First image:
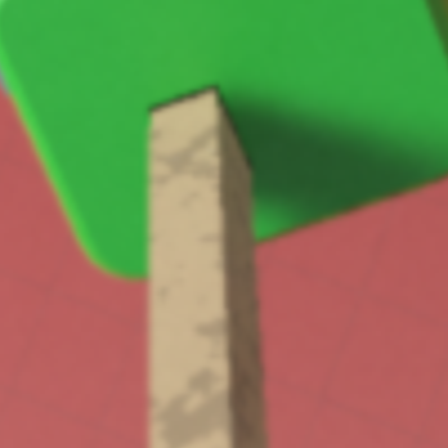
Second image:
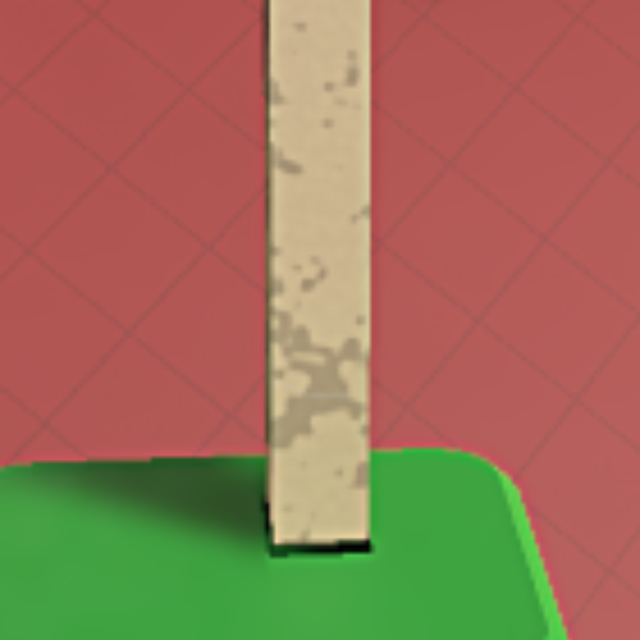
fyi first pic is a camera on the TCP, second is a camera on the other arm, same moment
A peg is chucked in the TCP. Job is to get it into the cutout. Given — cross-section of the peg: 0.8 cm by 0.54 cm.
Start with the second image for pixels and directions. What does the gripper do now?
It's lined up and straight, so push it straight in.
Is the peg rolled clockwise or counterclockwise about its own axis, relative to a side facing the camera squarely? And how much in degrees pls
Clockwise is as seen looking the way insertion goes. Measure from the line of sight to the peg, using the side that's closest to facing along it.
Counterclockwise, 4°
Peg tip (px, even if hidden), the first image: [201, 140]
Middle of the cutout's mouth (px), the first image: [201, 139]
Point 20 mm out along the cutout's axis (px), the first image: [204, 267]
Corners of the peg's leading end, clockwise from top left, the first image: [160, 113], [211, 95], [241, 166], [190, 183]
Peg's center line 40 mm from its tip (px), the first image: [210, 427]
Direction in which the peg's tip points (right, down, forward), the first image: [-0.09, -0.40, 0.91]
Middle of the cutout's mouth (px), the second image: [316, 523]
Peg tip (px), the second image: [316, 520]
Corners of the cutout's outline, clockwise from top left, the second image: [262, 495], [361, 491], [373, 553], [269, 557]
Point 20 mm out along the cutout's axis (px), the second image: [316, 197]
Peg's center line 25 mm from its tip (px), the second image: [315, 109]
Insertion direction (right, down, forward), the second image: [-0.01, 0.97, 0.24]
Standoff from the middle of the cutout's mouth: 0.2 mm
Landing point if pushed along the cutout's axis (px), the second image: [316, 523]
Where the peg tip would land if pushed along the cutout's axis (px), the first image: [201, 139]
